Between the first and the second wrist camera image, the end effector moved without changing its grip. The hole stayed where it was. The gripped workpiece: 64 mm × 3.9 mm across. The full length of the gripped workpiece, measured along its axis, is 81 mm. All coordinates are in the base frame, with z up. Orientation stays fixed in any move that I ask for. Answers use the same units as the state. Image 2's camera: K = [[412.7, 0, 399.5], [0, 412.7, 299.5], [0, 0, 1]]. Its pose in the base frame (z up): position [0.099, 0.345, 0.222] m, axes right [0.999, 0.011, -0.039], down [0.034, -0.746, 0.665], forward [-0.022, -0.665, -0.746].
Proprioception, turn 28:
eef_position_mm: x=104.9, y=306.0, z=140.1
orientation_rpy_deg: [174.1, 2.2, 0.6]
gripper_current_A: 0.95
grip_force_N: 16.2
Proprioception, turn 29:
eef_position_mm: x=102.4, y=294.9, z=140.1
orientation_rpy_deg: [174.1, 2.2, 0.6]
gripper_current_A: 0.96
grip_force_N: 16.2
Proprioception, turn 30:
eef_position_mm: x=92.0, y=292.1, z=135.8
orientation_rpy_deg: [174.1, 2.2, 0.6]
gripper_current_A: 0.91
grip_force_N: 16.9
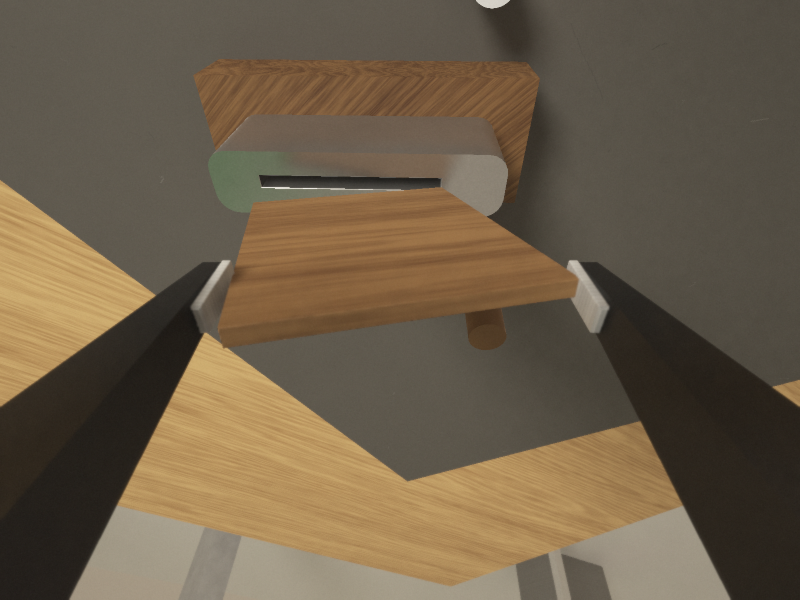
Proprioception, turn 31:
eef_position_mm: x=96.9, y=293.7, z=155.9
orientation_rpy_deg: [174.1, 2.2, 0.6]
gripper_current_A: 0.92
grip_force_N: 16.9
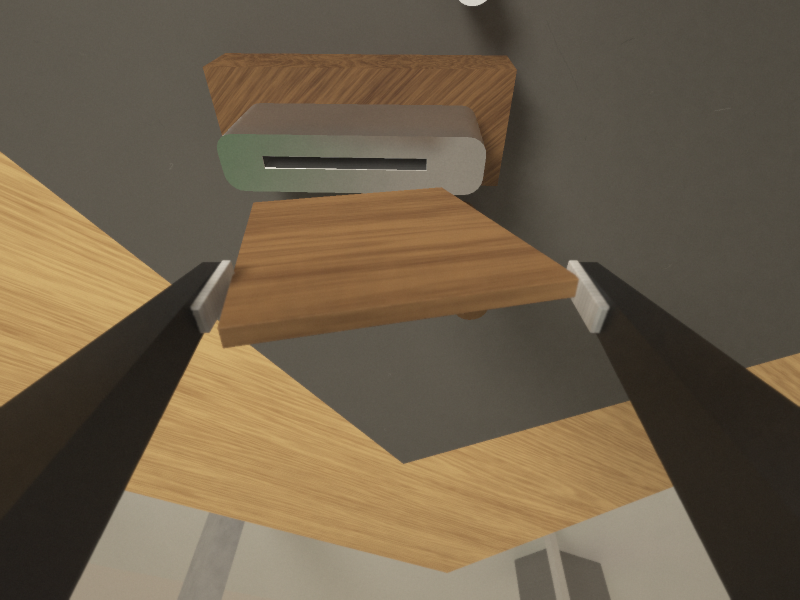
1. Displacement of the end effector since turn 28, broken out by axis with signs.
x=-8.0, y=-12.3, z=15.8
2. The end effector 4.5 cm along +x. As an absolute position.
x=141.9, y=293.7, z=155.9
